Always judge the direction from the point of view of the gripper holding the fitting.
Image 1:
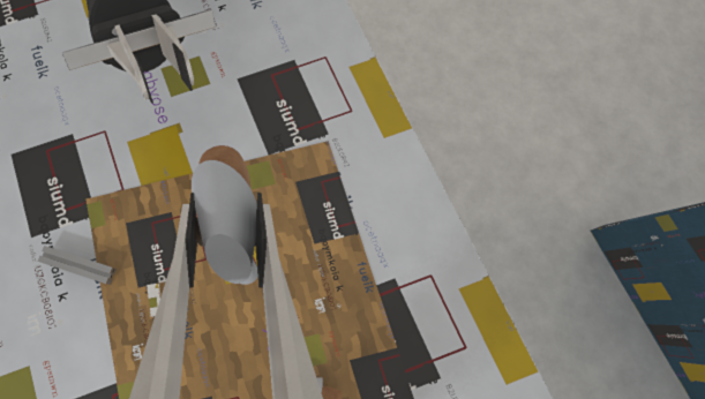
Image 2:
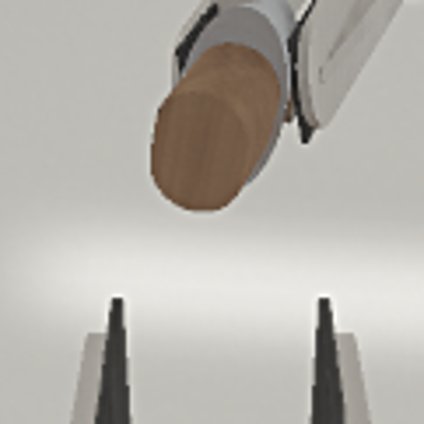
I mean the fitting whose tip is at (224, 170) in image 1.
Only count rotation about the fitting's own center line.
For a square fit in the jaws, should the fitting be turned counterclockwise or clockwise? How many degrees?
Clockwise, 21.0 deg
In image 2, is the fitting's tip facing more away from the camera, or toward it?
Toward
